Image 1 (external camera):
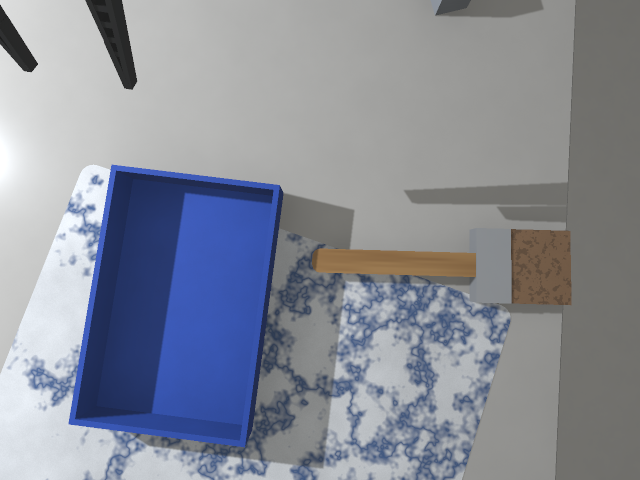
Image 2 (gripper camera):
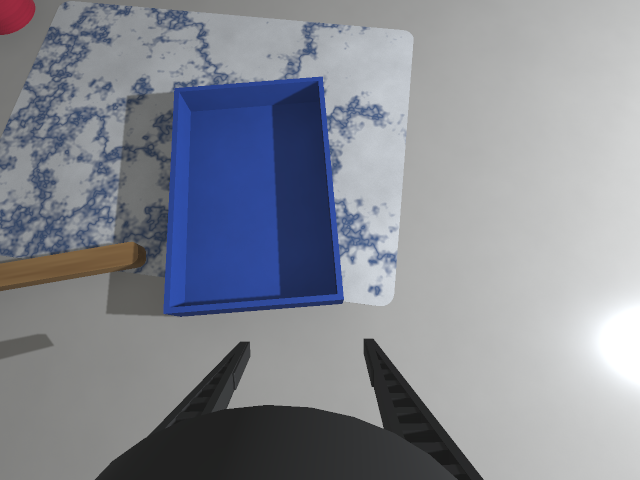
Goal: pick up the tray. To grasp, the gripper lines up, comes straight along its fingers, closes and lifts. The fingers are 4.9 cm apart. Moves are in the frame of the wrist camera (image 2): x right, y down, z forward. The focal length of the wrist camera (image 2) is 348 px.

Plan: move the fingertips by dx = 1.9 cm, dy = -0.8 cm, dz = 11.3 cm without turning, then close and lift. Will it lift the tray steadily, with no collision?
No.

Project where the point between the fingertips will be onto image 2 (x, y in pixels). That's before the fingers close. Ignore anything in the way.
[338, 290]

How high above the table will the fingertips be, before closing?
0.2 cm

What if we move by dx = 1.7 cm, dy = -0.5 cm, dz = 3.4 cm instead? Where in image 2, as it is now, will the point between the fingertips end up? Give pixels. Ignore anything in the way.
[341, 317]

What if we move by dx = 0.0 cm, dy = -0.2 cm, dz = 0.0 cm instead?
[306, 343]

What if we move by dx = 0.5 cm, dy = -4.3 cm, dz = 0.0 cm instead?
[317, 246]

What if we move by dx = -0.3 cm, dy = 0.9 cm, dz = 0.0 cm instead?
[299, 367]
